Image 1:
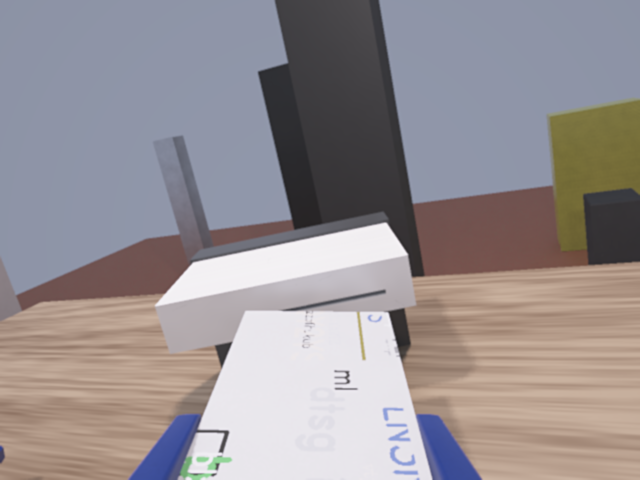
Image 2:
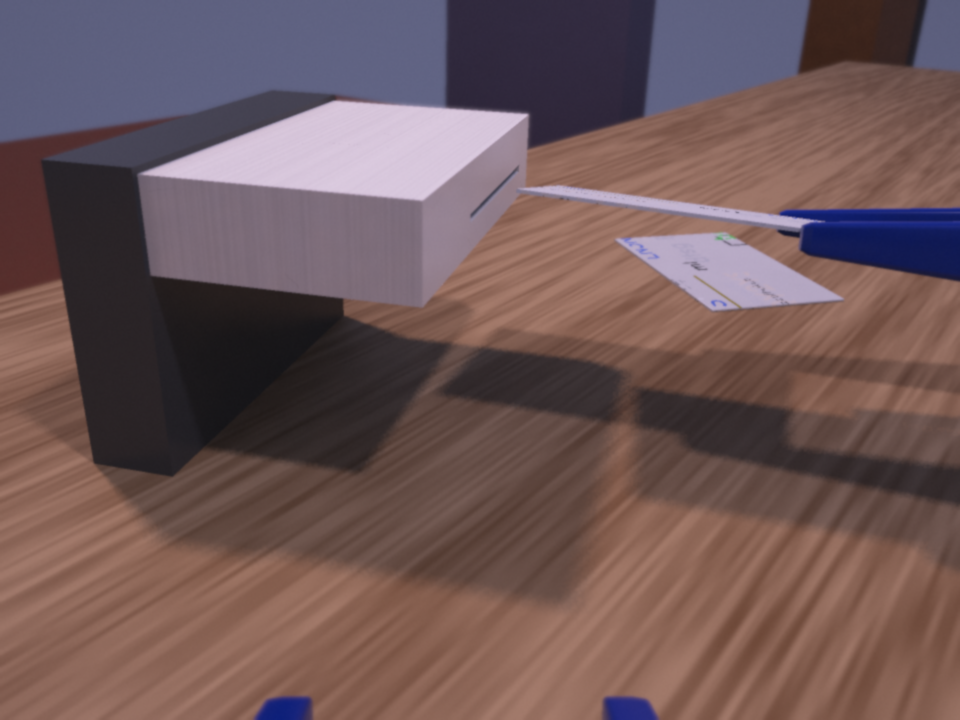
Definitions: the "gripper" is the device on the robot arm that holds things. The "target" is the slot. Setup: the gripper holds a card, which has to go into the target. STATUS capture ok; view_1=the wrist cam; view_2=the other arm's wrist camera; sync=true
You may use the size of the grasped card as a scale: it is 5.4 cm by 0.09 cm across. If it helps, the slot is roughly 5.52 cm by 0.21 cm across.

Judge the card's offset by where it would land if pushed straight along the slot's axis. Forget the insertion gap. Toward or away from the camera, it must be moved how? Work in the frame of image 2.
Away from the camera

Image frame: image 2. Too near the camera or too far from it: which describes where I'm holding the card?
Too near the camera.

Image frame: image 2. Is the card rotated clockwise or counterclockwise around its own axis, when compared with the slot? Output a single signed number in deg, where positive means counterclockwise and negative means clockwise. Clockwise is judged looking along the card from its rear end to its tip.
-12

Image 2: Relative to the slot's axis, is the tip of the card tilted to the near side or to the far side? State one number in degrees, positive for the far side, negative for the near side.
1

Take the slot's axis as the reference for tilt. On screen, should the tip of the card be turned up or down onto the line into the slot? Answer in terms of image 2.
down

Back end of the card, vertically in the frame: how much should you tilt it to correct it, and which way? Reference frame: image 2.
3°, up

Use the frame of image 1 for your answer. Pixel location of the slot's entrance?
[318, 305]

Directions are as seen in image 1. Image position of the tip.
[316, 312]

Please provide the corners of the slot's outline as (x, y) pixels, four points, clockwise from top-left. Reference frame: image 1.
[252, 315], [384, 289], [385, 294], [253, 320]

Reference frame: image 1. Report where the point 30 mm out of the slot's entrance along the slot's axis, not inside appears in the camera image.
[318, 338]

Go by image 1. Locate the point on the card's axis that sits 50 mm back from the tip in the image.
[311, 391]

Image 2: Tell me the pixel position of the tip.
[539, 188]

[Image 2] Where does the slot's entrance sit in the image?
[497, 190]

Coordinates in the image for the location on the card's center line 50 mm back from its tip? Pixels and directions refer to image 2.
[739, 216]

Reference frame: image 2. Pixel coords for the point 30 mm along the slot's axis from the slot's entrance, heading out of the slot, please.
[613, 200]

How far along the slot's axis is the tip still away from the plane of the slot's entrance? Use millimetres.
11.0 mm

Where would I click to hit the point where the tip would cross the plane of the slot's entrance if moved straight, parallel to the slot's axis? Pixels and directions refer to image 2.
[497, 185]

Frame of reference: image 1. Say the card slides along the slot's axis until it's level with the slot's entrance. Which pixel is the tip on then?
[316, 301]

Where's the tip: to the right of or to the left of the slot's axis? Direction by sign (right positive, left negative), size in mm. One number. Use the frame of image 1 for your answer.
-0.9

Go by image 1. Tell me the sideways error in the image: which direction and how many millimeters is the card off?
Left, 0.9 mm
